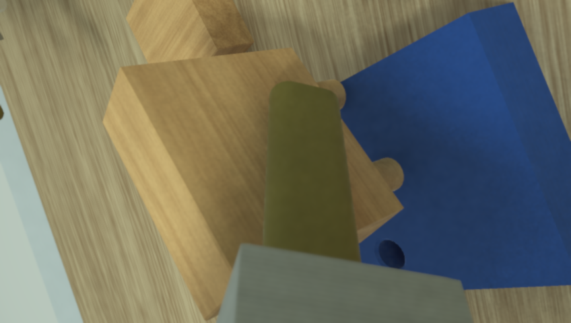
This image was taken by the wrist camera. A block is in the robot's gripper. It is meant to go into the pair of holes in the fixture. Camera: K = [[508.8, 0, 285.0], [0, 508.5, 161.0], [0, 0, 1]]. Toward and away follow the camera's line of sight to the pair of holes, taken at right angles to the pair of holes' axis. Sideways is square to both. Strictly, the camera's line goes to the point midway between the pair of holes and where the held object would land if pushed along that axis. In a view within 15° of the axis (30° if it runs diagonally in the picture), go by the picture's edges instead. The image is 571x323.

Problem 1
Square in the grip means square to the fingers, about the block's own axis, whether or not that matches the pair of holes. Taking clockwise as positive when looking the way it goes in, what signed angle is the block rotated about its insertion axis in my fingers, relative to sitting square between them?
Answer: 15.4°
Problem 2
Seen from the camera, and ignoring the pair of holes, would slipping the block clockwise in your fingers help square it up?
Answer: No
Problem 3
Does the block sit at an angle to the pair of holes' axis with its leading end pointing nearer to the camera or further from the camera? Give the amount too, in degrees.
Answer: 1.9° further
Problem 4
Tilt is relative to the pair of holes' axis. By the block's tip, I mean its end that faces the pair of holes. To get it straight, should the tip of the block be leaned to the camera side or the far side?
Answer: Lean it 1.9° to the camera side.
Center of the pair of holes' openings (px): (371, 212)
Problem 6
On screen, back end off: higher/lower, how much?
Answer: Higher, 4.0°
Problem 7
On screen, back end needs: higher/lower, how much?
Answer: Lower, 4.0°
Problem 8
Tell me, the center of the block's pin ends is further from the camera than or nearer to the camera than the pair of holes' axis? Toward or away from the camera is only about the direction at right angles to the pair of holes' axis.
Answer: Nearer
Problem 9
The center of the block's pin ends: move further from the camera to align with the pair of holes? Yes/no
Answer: Yes
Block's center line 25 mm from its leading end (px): (291, 154)
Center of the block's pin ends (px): (362, 133)
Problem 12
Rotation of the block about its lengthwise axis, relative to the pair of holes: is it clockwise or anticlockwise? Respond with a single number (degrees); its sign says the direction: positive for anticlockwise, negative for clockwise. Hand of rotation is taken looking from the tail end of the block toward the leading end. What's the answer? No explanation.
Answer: 20.0
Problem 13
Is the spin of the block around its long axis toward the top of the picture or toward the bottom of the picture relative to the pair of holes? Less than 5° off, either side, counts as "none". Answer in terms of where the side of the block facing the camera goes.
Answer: Up
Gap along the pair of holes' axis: 2 mm
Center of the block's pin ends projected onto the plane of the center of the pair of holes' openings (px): (367, 130)
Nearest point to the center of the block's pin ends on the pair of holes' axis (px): (366, 215)
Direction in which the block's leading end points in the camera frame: [0.74, -0.23, 0.64]
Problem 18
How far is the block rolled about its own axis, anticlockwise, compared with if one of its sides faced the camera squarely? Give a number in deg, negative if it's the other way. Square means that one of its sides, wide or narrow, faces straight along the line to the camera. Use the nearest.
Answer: 24.0
